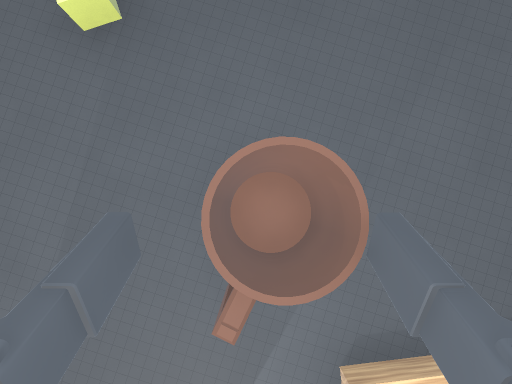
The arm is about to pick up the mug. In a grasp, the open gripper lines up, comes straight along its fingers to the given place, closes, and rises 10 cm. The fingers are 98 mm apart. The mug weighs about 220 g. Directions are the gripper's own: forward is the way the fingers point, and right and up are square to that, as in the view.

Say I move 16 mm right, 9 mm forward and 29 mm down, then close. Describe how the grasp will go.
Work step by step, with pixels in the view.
Open fingertips: [187, 270] and [384, 270]
Their height above the table: 84 mm
Way in: clear.
The fingers overlap it by 22 mm from their tips.
Width at the pads: 60 mm
Once gripped, the pads press on it about 30° from head-on.
Weight: about 220 g
Center of mass: [270, 223]
The pads can hold that.
Answer: It's held firmly, and lifts cleanly.

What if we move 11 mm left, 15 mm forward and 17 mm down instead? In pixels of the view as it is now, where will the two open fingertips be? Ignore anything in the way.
[132, 244] and [329, 244]

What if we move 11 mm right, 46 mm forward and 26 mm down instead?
[192, 224] and [352, 224]
